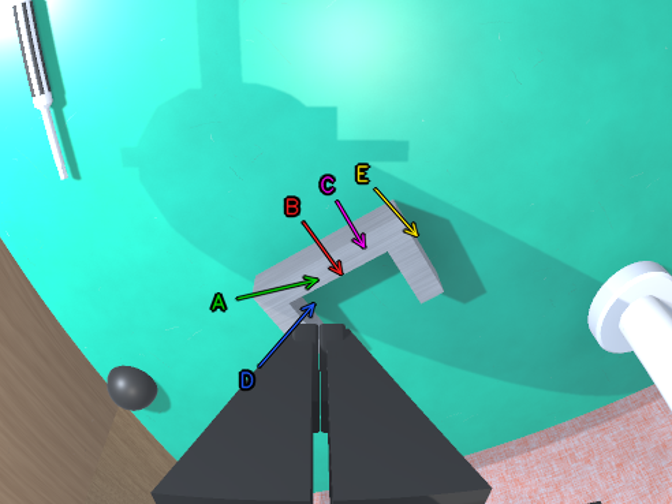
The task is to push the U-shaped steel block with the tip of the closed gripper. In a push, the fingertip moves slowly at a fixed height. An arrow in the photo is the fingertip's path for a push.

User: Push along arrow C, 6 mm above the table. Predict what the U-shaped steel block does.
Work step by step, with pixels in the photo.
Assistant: The push goes from (337, 201) to (363, 246).
In the photo, it goes mostly down.
The center of mass is at (341, 275). Projected to the push's height, it's at (340, 269).
The push's line passes right of the center of mass.
Pushing down, right of the center of mass, turns it clockwise.
Answer: It slides, and turns clockwise by about 25° (seen from above).
